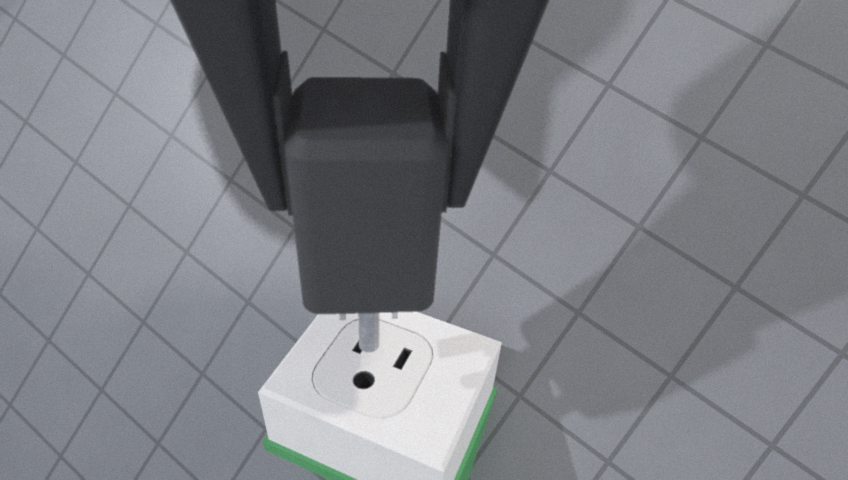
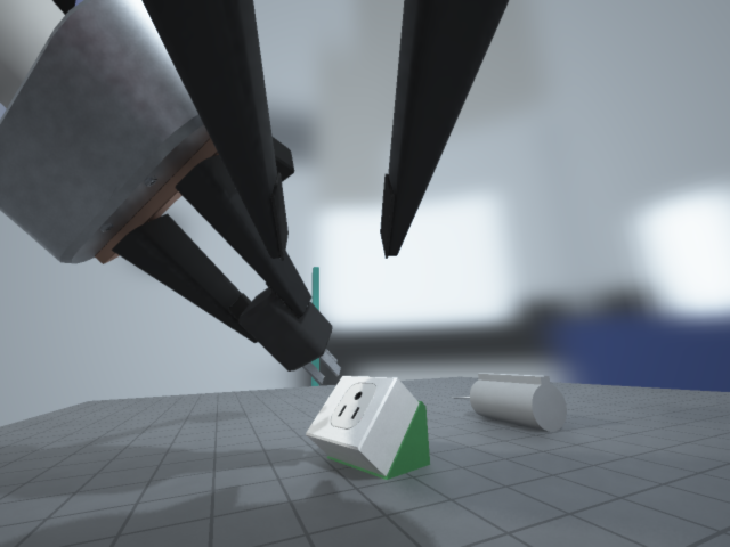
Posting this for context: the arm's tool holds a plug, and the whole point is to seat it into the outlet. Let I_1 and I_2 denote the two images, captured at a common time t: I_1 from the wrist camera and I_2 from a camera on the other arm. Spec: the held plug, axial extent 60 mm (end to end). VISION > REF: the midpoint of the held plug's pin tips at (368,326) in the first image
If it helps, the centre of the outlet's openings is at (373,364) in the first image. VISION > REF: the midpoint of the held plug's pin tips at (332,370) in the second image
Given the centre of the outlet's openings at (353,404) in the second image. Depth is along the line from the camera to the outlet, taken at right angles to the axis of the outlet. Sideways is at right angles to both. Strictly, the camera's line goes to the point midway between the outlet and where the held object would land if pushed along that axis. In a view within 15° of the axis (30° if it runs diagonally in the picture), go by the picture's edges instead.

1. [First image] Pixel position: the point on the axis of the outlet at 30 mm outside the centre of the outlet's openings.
(372,287)
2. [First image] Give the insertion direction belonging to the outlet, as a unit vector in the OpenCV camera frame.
[-0.04, 0.75, 0.66]
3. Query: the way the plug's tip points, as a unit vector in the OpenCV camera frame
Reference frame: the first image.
[-0.05, 0.75, 0.66]
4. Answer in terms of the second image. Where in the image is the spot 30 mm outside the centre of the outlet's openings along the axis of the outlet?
(321,370)
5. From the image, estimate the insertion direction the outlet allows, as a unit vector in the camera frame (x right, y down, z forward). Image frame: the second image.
[0.59, 0.75, 0.30]
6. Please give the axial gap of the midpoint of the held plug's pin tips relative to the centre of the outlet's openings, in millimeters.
22.9
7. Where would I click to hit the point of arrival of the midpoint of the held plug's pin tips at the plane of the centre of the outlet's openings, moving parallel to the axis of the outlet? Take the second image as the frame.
(356,395)
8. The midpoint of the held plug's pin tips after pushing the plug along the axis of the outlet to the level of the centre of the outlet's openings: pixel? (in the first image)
(370,383)
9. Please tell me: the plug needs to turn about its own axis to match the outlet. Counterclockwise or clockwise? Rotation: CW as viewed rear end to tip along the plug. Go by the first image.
Clockwise
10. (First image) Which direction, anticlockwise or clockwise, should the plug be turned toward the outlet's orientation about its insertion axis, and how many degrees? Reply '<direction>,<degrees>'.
clockwise,28.4
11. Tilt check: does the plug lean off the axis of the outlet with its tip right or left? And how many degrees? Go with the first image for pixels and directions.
0.5 degrees left
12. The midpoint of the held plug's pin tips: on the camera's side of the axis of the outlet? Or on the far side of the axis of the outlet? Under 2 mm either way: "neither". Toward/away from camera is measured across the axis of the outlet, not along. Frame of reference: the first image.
Camera's side
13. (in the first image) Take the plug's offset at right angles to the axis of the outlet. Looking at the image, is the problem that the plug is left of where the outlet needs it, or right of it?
It's left of it.
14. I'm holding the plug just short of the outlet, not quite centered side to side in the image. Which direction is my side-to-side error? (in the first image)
Leftward.
